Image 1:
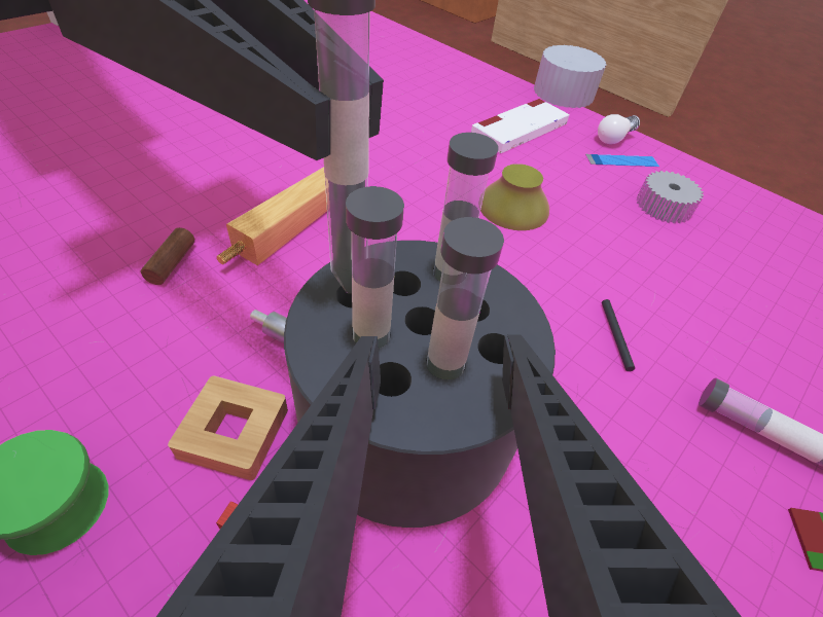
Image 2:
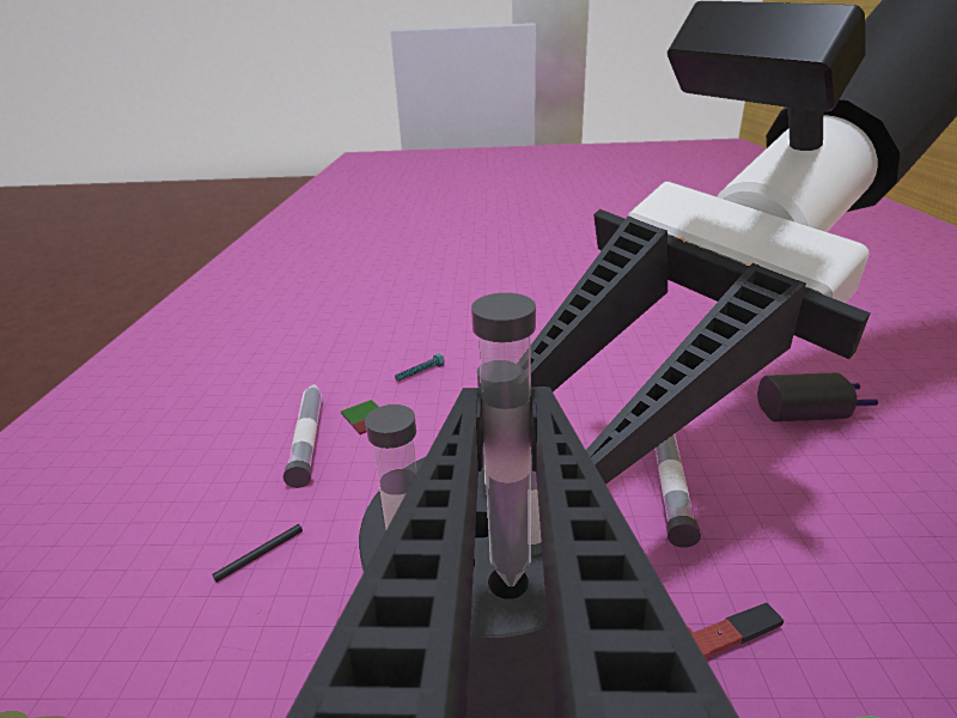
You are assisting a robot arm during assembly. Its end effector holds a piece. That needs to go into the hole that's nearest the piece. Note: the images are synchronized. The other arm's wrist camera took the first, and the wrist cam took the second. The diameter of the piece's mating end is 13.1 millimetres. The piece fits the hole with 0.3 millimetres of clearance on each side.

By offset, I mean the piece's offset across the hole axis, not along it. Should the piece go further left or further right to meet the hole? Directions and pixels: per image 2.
left
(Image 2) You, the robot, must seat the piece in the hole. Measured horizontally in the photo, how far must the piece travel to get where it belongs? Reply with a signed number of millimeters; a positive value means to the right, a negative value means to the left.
-1 mm
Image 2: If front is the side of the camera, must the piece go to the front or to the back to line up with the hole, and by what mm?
To the back, 2 mm.
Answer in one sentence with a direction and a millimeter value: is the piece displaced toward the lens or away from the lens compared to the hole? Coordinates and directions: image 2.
It is displaced 2 mm toward the lens.
